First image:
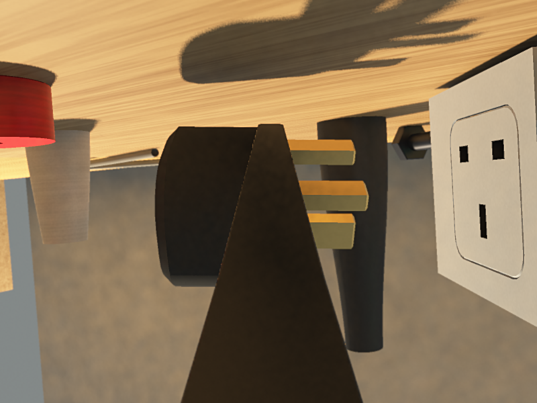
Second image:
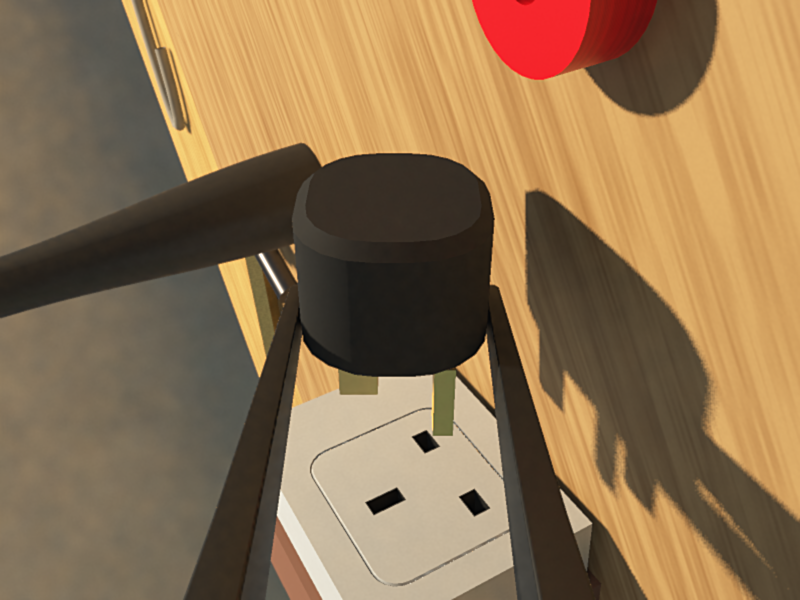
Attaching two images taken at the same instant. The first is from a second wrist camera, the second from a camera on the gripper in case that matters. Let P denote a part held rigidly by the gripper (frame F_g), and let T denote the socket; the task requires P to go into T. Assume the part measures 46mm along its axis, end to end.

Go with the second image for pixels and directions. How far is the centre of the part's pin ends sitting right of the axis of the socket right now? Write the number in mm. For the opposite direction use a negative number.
-2.3
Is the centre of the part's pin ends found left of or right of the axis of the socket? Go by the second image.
Left
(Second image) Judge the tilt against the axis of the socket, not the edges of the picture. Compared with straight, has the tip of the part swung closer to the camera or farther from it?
closer
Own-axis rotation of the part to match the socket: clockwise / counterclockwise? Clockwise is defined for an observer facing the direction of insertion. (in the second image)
Counterclockwise
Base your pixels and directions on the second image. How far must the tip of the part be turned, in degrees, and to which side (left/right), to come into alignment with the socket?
4 degrees, right
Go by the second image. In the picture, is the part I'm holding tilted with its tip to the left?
Yes
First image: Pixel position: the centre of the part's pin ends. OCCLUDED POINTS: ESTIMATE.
(356, 206)
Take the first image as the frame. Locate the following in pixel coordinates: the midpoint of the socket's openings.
(481, 190)
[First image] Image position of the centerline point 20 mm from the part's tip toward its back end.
(275, 205)
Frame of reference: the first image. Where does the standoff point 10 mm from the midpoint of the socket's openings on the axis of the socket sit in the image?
(440, 193)
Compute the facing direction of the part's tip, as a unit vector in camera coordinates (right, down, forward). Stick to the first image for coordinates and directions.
[1.00, 0.01, 0.00]
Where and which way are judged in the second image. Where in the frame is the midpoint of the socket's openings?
(414, 487)
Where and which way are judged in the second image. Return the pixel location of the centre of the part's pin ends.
(394, 390)
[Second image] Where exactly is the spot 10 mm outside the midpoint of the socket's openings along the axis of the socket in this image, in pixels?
(411, 458)
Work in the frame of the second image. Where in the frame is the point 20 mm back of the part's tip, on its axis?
(394, 313)
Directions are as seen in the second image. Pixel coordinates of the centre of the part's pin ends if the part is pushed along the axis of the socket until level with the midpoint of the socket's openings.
(404, 486)
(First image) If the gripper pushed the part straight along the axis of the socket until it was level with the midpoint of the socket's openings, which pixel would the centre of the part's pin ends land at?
(479, 198)
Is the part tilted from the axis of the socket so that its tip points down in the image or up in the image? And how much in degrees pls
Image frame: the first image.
4° down
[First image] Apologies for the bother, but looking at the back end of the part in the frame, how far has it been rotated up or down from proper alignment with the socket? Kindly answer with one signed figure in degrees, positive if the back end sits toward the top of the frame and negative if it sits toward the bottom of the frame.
+4°
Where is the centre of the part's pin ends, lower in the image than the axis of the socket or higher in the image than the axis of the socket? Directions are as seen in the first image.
Lower
